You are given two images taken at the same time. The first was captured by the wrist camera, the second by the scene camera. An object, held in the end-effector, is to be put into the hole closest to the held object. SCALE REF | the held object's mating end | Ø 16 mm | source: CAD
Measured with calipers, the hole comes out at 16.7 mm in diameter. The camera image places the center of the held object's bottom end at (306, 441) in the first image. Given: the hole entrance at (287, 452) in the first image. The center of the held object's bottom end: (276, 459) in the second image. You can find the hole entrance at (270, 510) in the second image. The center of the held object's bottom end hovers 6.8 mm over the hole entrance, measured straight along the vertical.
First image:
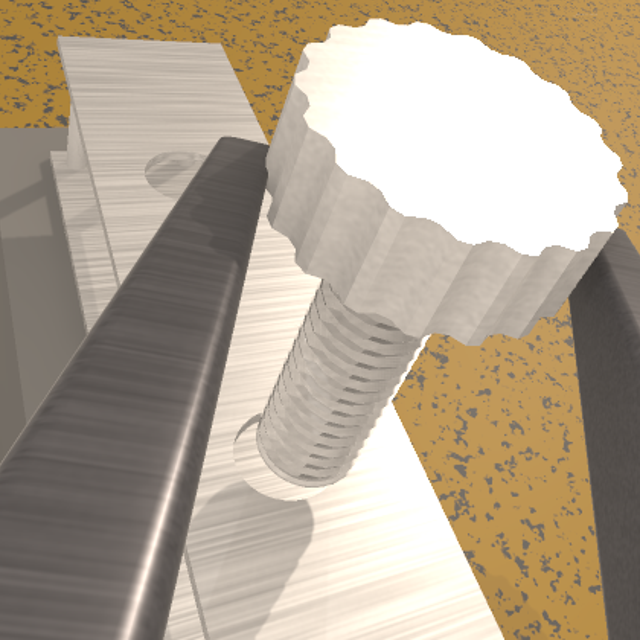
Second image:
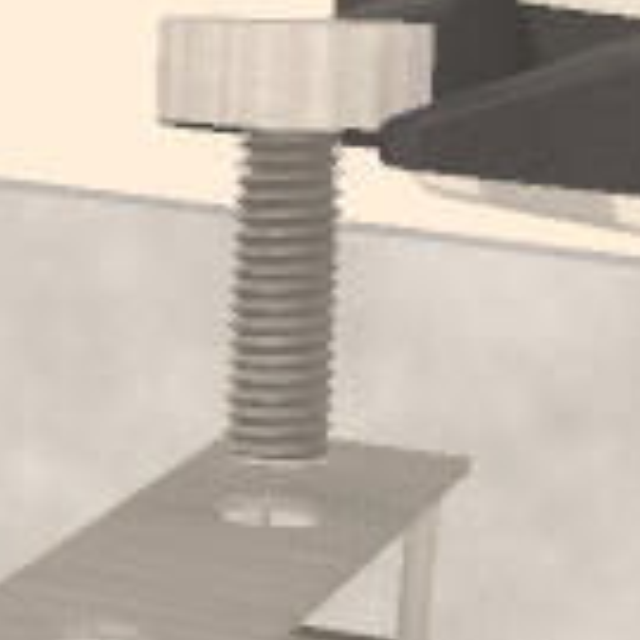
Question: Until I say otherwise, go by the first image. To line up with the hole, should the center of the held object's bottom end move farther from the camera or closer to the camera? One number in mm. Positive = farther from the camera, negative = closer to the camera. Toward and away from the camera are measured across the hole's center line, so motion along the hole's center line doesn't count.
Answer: +2.3
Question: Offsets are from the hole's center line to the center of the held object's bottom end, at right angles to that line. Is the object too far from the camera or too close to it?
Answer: Too close to the camera, by 2.3 mm.
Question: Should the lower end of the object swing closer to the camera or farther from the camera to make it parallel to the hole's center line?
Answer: closer
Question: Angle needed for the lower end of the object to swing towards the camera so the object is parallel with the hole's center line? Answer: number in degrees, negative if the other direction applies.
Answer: +2
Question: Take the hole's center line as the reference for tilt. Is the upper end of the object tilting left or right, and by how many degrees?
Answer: Right, 5 degrees
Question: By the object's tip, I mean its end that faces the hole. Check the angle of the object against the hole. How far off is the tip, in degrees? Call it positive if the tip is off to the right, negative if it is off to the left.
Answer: -5°
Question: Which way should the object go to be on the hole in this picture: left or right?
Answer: left
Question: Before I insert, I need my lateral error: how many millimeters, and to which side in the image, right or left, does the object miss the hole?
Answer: 2.2 mm, right
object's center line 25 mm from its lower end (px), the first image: (360, 337)
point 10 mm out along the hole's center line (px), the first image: (301, 411)
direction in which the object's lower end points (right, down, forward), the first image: [-0.38, 0.72, 0.58]
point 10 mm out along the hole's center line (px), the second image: (274, 443)
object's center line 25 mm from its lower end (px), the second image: (284, 287)
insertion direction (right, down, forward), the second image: [-0.03, 0.95, 0.32]
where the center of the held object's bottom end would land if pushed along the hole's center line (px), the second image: (273, 505)
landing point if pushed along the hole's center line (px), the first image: (297, 468)
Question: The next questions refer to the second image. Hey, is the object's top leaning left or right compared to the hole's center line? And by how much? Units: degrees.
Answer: 1° left
